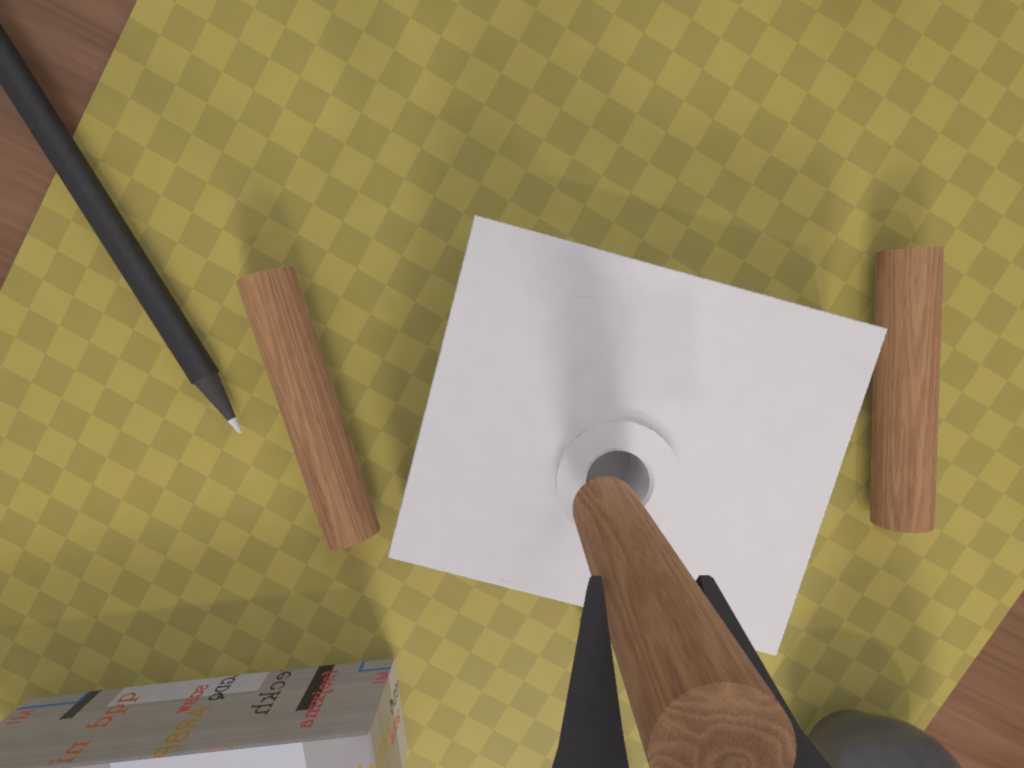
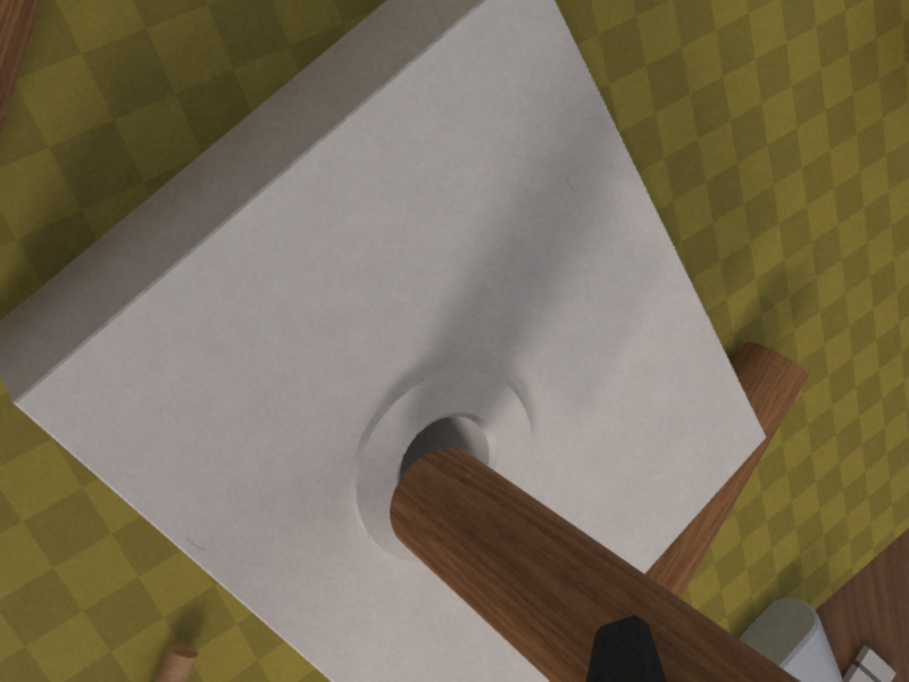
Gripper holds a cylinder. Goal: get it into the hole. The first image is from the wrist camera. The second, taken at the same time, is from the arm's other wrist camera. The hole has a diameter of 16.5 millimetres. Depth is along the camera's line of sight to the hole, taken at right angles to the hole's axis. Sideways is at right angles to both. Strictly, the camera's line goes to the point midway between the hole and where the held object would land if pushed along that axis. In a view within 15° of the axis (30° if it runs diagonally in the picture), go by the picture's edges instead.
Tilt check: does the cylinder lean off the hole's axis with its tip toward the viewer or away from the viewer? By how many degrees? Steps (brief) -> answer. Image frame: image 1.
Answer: Tip at (605, 508)
50 mm back along its center line: (654, 610)
If it were straight, that would be at (655, 610)
The difference has a component of 0.3 px away from the viewer
At about 5.89 px/mm, that's 0.3 / 5.89 = 0.1 mm
Its back end leans asin(0.1 / 50) = 0° that way
=> 0°

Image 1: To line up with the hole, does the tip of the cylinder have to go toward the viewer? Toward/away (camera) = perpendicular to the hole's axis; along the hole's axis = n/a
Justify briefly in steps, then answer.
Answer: Image 1: tip at (605, 508), hole at (618, 482)
Image 2: tip at (439, 500), hole at (448, 468)
Let g be the gap along the axis, d the offset away from image 1's camera, and s the offset to the right in image 1
s ≈ -6.0 mm
In image 1 it looks 3.6 mm out along the axis: 0.33 g + 0.94 d + 0.06 s = 3.6
In image 2 it looks 1.6 mm out along the axis: 0.64 g + 0.42 d + 0.64 s = 1.6
Solving: g = 7.5 mm, d = 1.6 mm
=> Yes

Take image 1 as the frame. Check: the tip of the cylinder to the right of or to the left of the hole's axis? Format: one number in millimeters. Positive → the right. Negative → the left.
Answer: -6.0
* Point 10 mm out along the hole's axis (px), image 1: (626, 494)
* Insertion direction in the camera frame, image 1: [0.00, -0.12, 0.99]
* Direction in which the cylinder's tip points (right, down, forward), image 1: [0.00, -0.12, 0.99]
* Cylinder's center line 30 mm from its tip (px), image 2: (565, 601)
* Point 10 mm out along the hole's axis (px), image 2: (484, 494)
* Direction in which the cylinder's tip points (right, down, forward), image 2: [-0.52, -0.27, 0.81]
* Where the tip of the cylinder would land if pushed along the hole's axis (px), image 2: (414, 480)
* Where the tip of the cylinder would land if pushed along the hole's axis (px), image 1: (600, 499)

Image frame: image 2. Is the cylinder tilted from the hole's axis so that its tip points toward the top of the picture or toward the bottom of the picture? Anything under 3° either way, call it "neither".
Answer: neither
